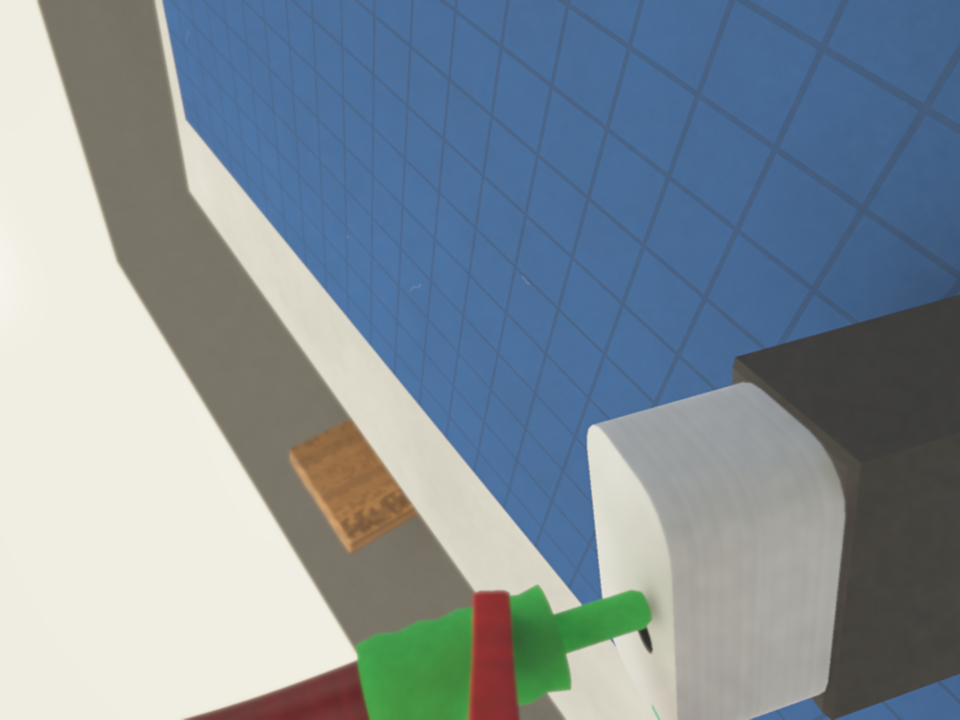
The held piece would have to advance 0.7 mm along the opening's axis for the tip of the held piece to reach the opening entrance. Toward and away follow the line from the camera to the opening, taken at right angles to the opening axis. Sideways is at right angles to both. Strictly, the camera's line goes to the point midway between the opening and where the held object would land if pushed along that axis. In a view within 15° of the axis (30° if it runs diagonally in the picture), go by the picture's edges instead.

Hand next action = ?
Shift the held piece 3.0 mm toward the bottom of the picture and 8.4 mm to the far side. Then slide it straight in.
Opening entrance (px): [643, 632]
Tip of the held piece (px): [645, 606]
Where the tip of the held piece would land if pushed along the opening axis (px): [649, 604]
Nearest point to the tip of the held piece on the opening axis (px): [638, 633]
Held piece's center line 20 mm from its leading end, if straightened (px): [501, 653]
